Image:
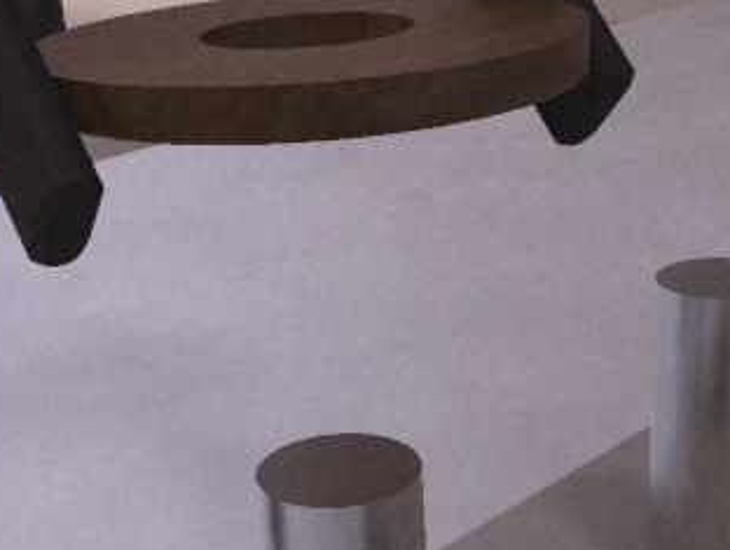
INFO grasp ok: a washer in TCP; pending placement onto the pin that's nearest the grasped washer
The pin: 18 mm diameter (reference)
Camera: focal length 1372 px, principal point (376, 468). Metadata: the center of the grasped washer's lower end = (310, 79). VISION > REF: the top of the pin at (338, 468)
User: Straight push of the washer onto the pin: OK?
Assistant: Yes. It's lined up and straight, so slide it straight on.
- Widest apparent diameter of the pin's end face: 166 px
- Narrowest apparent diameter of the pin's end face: 74 px
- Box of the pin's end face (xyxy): [255, 433, 421, 508]
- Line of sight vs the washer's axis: 80°
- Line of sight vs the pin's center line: 64°
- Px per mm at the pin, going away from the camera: 4.1
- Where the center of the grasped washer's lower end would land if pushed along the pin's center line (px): (341, 470)
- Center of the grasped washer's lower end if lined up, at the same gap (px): (307, 78)
